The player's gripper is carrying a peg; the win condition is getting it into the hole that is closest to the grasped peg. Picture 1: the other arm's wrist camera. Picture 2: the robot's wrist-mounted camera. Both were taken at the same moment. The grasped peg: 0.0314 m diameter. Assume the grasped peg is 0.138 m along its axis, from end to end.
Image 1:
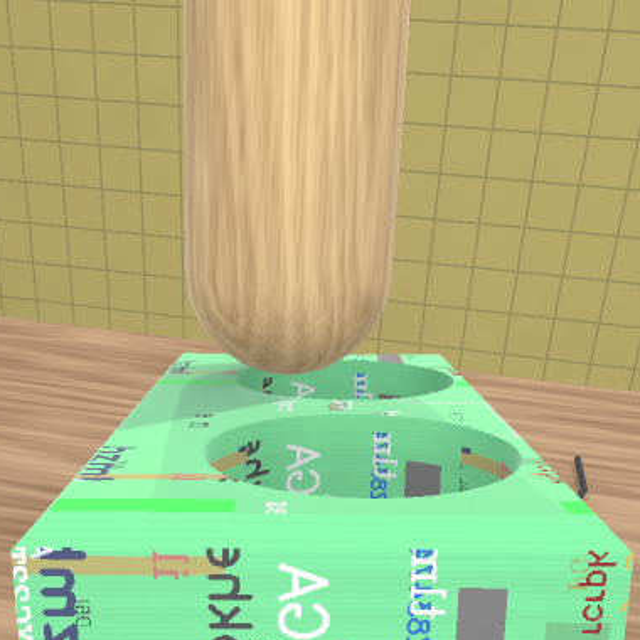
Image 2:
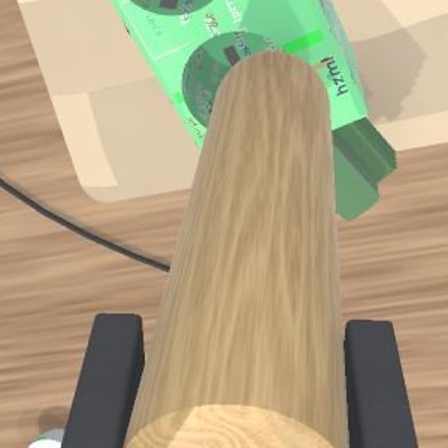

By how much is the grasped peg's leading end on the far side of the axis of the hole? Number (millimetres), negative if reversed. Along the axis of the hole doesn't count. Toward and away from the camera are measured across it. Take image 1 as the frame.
4
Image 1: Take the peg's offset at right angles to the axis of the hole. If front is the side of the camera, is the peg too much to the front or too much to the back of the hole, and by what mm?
Too much to the back, 4 mm.
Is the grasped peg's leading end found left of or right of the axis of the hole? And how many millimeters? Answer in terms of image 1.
9 mm left
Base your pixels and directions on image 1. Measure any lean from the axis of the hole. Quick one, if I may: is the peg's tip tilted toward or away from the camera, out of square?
Away
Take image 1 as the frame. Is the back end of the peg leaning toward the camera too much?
Yes
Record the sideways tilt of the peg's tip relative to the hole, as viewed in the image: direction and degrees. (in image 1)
Left, 1.8°
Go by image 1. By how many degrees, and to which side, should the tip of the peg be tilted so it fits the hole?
1.8° to the right
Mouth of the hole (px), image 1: (343,377)
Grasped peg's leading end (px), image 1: (285,370)
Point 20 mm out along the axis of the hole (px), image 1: (345,244)
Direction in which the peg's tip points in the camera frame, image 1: [-0.04, 0.94, 0.33]
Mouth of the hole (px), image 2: (239,87)
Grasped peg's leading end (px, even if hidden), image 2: (274,87)
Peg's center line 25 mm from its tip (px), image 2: (270,124)
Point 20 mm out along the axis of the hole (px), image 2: (238,119)
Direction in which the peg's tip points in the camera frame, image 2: [0.06, -0.51, 0.86]
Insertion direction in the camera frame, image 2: [0.01, -0.55, 0.84]
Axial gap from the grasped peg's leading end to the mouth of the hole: 0 mm
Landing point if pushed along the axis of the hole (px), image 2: (274,86)
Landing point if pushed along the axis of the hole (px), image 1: (285,372)
